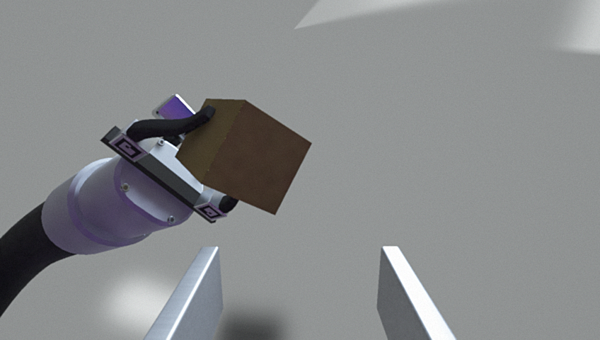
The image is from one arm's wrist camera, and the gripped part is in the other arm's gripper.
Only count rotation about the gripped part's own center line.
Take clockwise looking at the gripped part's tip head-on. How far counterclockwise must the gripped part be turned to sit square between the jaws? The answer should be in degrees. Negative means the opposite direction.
-16
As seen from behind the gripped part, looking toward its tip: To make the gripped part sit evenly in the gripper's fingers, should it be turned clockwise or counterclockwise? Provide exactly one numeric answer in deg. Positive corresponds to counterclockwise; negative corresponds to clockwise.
16
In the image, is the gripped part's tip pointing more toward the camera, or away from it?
toward
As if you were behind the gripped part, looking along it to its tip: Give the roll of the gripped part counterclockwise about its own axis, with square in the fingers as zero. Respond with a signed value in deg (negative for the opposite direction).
-16
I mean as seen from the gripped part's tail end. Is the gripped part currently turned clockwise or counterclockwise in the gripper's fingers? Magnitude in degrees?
clockwise, 16°
